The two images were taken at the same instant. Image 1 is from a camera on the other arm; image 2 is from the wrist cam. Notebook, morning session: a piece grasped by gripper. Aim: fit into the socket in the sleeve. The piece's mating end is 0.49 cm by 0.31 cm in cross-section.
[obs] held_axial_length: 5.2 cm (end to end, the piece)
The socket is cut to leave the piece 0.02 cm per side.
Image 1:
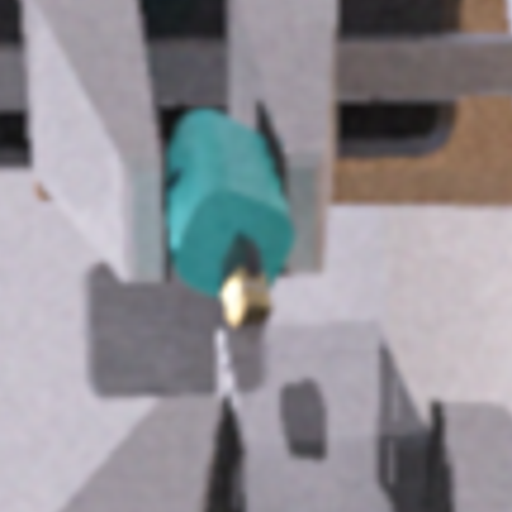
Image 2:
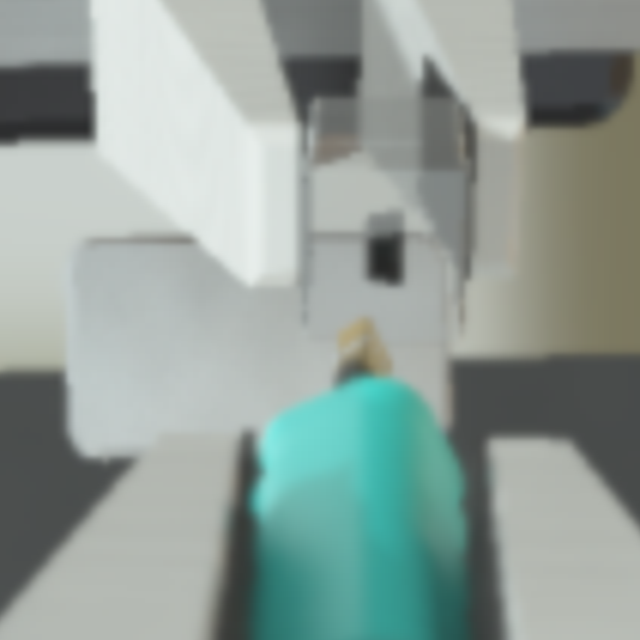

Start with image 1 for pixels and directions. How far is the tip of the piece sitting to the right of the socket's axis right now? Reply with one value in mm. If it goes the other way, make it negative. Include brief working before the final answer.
Leading end at (252, 322), socket at (298, 404)
Gap along the axis ≈ 22.8 mm
Pushed straight in, it lands at (279, 417)
Its miss has a component of 21.7 px left
Scale that way ≈ 10.79 px/mm
Offset = 21.7 / 10.79 = 2.0 mm
=> -2.0
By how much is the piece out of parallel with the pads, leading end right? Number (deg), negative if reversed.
0
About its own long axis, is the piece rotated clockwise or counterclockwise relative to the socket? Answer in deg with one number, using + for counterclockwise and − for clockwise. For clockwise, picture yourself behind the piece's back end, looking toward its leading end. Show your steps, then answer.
Across its leading end, its midline runs from (239, 316) to (265, 327)
Matched to the socket, that would run from (237, 322) to (267, 321)
So it's rolled about 25° counterclockwise
=> 25
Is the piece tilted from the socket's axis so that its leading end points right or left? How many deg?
left, 1°
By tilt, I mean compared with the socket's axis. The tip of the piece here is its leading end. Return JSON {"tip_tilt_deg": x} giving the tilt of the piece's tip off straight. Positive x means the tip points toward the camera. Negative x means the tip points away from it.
{"tip_tilt_deg": -2}
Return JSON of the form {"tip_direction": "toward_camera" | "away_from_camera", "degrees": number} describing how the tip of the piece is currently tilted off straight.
{"tip_direction": "away_from_camera", "degrees": 2}
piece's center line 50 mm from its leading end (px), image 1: (213, 162)
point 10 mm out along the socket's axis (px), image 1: (284, 360)
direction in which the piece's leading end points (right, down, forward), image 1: [0.15, 0.47, -0.87]
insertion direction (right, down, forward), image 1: [0.15, 0.44, -0.89]
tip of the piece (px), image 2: (363, 345)
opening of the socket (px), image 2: (384, 259)
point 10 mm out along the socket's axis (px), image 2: (384, 300)
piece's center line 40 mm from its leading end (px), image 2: (361, 620)
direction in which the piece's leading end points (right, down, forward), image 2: [0.00, -0.47, 0.88]
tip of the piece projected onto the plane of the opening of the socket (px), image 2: (365, 246)
